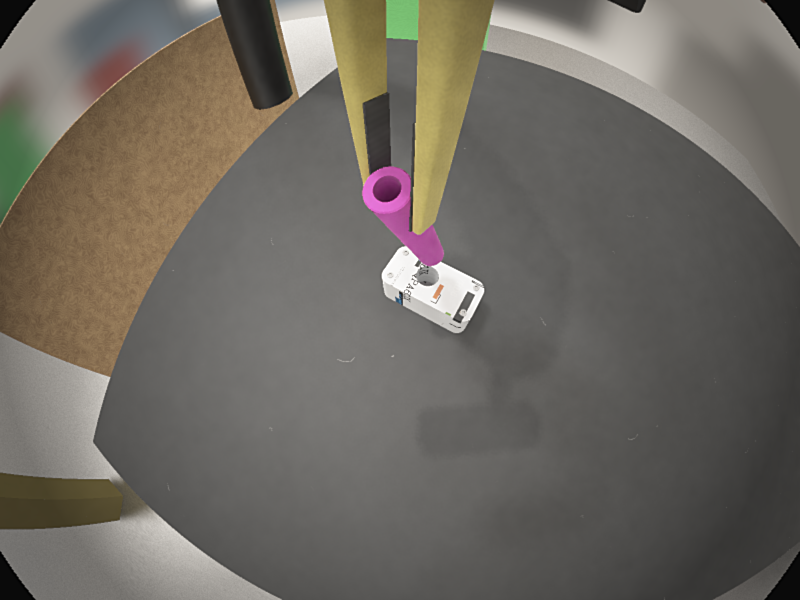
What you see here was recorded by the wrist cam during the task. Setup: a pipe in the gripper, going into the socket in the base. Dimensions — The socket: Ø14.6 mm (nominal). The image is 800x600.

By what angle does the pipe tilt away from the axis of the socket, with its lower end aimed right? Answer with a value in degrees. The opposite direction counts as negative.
9
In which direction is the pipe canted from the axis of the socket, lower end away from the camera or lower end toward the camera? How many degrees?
Away, 22°
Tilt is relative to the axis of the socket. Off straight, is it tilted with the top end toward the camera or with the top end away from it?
Top toward
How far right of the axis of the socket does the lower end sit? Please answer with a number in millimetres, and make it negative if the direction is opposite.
0.2
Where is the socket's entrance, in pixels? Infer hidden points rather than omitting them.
(427, 275)
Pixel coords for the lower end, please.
(430, 253)
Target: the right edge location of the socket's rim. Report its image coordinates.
(439, 277)
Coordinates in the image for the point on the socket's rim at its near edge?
(426, 286)
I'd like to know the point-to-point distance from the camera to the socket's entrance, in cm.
18.3 cm
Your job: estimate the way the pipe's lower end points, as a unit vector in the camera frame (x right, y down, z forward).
[0.24, 0.05, 0.97]
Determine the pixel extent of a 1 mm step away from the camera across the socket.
1.4
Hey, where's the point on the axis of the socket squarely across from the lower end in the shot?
(430, 253)
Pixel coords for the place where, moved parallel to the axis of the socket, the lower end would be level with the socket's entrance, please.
(427, 276)
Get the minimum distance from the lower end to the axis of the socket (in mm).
0.2 mm
